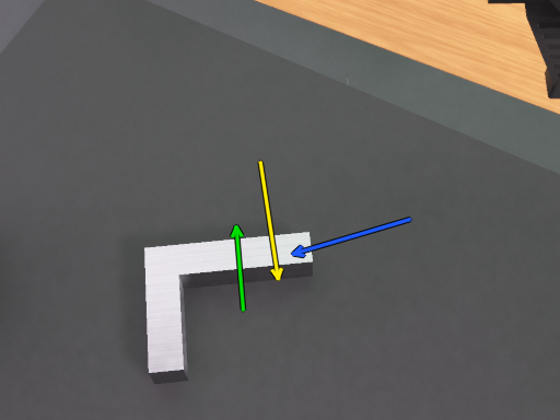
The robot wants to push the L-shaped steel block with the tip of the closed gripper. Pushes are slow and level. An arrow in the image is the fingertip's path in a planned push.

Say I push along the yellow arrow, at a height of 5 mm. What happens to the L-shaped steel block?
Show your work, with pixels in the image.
The push goes from (260, 162) to (278, 278).
In the image, it goes mostly down.
The center of mass is at (206, 286).
The push's line passes right of the center of mass.
Pushing down, right of the center of mass, turns it clockwise.
Answer: It slides, and turns clockwise by about 25° (seen from above).
